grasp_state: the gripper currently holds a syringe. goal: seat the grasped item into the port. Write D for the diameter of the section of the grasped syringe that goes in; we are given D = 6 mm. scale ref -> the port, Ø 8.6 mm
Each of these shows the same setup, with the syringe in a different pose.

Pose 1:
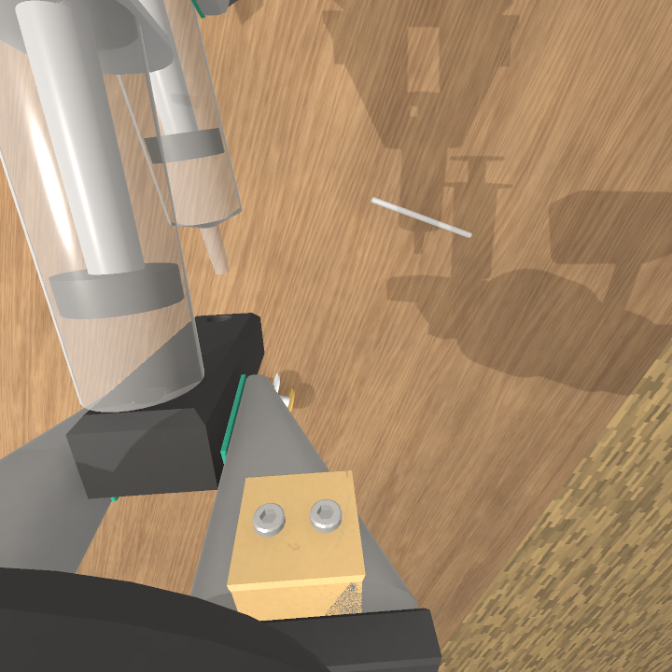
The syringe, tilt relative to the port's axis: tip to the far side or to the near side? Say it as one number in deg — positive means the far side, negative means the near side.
+11

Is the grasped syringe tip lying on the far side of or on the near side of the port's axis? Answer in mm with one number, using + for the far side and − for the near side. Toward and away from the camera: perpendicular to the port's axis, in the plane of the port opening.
-2

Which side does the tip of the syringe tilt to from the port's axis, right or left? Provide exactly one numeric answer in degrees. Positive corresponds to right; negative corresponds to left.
+8

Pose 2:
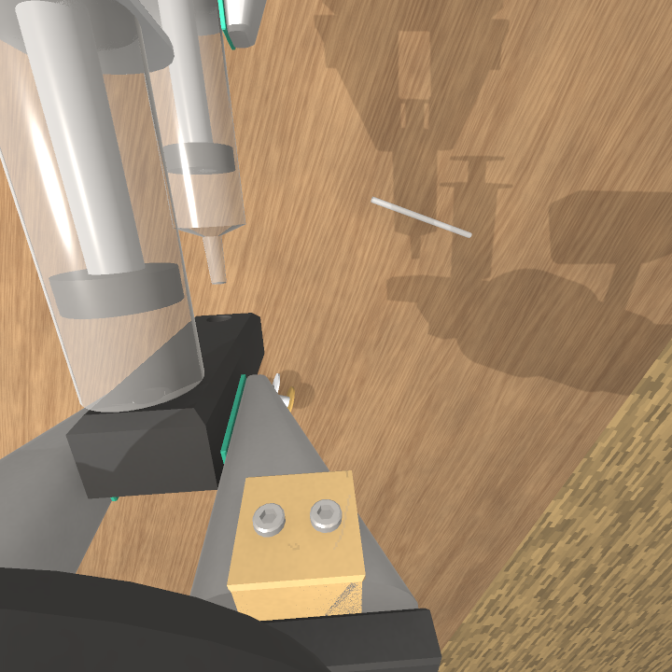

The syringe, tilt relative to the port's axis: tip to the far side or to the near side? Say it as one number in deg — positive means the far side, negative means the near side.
0

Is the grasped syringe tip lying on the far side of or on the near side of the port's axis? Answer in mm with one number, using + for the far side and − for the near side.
-1

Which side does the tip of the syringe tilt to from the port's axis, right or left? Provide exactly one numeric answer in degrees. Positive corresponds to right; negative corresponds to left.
0

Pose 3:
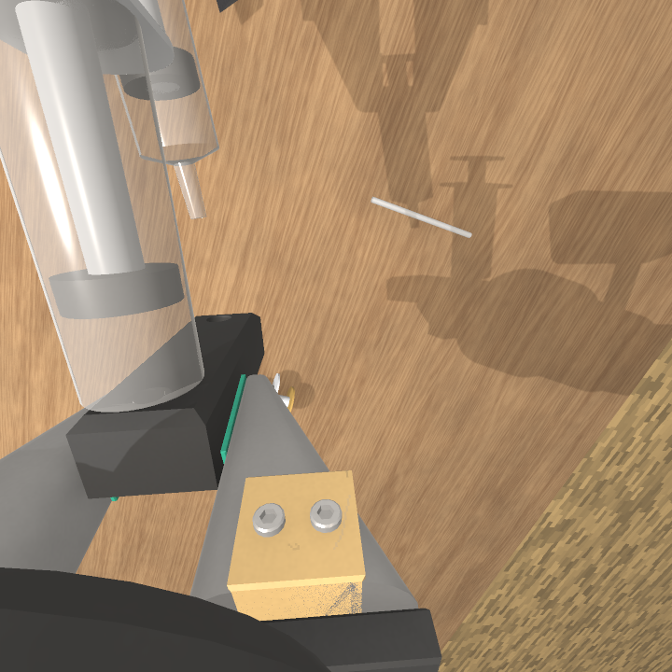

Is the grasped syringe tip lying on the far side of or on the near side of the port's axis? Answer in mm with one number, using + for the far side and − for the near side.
-3

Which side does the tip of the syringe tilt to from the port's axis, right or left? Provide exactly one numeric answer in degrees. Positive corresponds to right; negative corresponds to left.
+6
